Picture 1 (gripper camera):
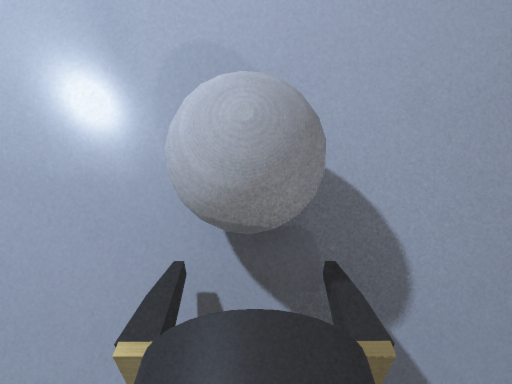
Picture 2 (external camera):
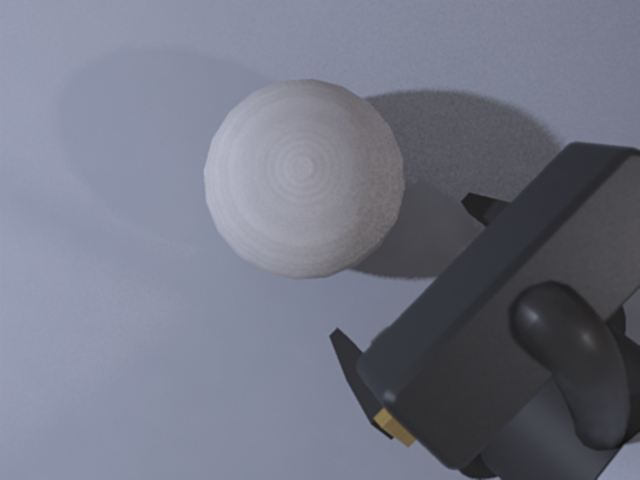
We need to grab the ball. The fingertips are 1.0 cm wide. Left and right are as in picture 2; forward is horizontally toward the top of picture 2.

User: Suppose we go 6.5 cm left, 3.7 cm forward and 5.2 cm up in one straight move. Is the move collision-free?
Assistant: No.
